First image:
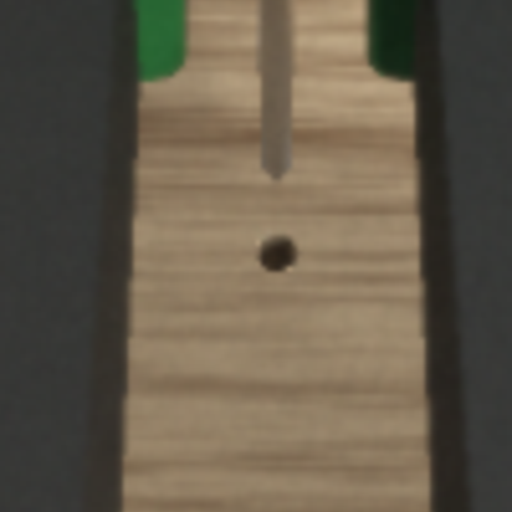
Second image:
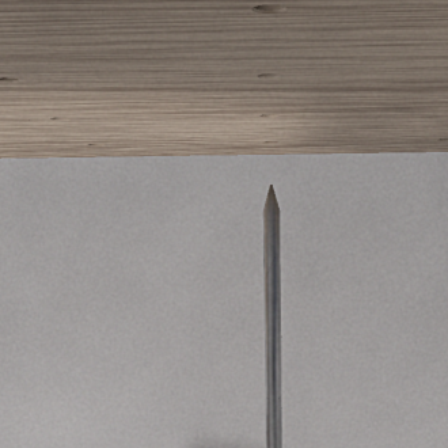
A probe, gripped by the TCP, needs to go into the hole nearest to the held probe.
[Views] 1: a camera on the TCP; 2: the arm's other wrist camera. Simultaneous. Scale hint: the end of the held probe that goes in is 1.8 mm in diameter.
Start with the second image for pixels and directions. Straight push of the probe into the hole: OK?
Yes. It's lined up and straight, so guide it straight in.
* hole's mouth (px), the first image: (276, 252)
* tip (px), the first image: (276, 180)
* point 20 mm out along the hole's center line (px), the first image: (276, 121)
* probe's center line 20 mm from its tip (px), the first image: (276, 32)
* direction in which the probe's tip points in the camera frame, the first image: [0.00, 0.50, 0.87]
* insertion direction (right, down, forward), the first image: [0.00, 0.50, 0.87]
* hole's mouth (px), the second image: (270, 76)
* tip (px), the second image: (271, 184)
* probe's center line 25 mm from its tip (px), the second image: (273, 416)
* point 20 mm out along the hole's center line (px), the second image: (272, 269)
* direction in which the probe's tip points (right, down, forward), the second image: [-0.01, -0.99, -0.16]
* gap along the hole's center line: 11.0 mm
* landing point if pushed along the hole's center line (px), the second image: (270, 76)
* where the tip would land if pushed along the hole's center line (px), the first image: (276, 249)
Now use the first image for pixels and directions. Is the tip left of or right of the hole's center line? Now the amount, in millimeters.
0.0 mm
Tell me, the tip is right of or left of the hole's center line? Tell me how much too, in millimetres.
0.0 mm
